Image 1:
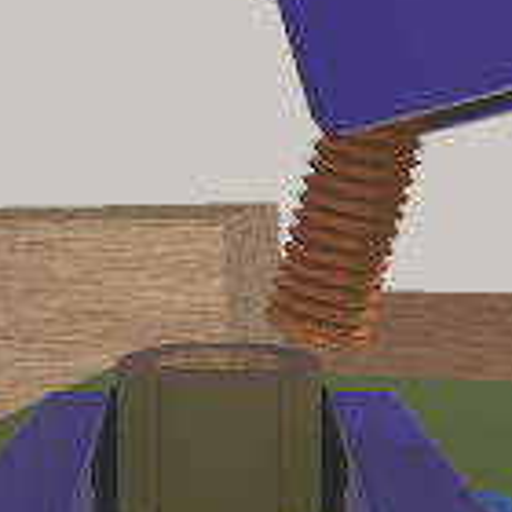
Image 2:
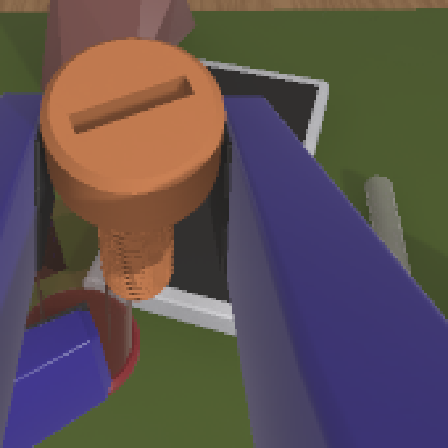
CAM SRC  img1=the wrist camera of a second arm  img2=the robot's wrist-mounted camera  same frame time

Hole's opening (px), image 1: (219, 361)
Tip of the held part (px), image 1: (314, 330)
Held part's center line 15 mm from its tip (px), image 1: (352, 199)
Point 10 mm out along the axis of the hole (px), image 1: (219, 263)
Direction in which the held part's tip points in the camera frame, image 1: [-0.25, 0.95, 0.19]
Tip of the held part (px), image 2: (137, 266)
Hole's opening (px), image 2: (70, 242)
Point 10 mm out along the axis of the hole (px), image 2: (67, 200)
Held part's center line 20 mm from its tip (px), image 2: (135, 210)
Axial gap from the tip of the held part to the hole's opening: 1.6 mm
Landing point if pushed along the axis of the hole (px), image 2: (137, 273)
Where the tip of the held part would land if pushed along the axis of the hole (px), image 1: (314, 345)

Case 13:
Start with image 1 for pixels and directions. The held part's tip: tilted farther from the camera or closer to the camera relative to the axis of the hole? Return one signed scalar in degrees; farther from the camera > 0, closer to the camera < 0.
6

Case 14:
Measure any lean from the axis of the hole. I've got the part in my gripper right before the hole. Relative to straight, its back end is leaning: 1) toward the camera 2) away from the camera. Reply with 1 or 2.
1

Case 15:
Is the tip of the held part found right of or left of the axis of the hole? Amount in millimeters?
10.0 mm right

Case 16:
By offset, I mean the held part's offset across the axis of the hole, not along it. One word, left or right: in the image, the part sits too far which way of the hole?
right

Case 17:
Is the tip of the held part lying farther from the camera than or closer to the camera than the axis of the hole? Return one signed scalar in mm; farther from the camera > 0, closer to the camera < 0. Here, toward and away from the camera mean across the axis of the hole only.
8.7

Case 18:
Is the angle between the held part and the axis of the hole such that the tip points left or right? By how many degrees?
15° left

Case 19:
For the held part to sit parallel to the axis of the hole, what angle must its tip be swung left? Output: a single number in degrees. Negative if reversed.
-15
